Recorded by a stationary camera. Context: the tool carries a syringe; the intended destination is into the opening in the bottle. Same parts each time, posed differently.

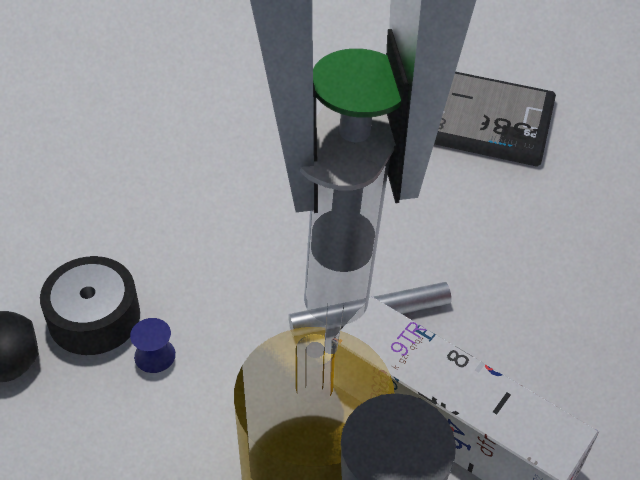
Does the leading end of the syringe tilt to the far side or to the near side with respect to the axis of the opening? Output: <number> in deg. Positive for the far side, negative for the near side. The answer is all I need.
-1
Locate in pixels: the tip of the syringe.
(330, 348)
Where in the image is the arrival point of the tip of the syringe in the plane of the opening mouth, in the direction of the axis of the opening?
(329, 369)

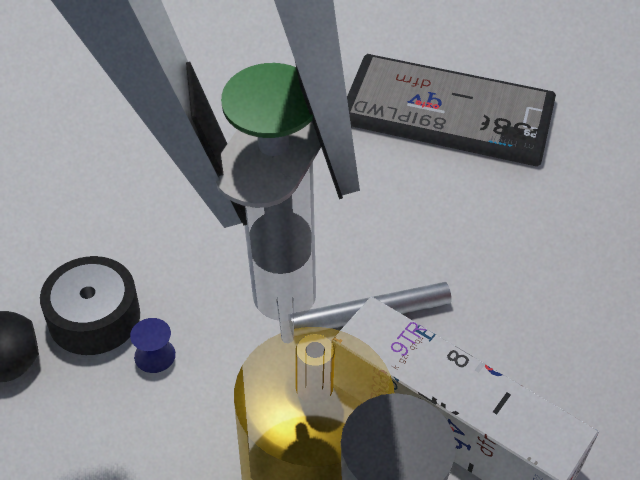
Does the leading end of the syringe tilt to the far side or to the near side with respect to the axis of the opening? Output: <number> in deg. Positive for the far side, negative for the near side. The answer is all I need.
3
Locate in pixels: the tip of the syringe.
(287, 337)
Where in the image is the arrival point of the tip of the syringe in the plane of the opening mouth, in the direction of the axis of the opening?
(287, 352)

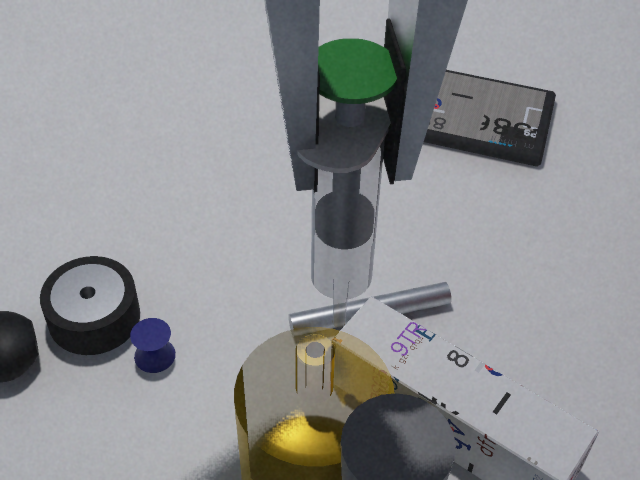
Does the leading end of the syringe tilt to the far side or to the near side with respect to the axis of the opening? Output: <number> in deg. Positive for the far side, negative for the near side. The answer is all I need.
0
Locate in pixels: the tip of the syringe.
(338, 322)
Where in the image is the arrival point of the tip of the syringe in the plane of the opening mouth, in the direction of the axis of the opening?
(338, 330)

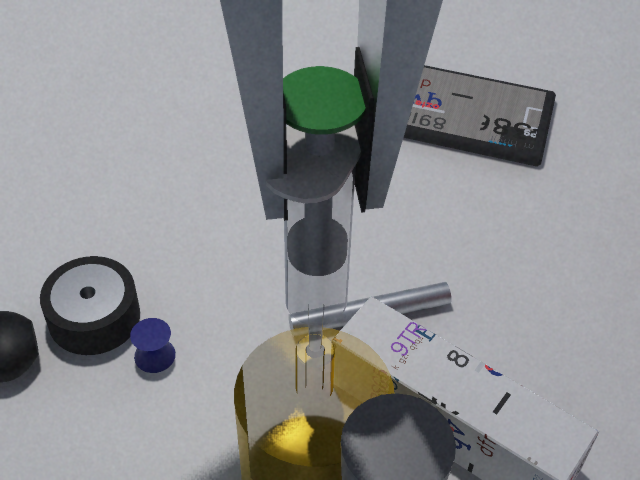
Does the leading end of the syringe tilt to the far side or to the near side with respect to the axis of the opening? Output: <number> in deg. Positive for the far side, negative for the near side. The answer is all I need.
0
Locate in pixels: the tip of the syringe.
(315, 346)
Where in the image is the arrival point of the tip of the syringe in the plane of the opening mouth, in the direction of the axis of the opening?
(315, 349)

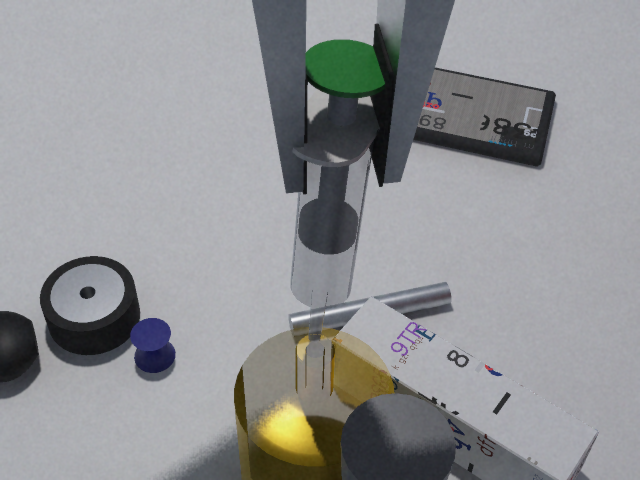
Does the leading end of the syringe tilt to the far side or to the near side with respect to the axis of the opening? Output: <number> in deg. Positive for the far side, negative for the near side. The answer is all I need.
-5
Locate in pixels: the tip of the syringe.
(314, 337)
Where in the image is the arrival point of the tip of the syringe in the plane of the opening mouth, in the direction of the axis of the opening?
(314, 340)

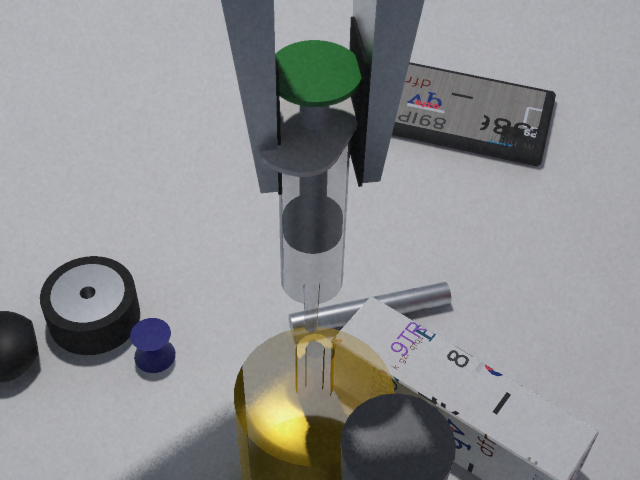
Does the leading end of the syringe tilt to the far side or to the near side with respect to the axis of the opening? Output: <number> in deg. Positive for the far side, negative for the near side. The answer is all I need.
0
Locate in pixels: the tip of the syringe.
(311, 327)
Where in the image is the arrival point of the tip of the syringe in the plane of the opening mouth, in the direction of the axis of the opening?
(310, 338)
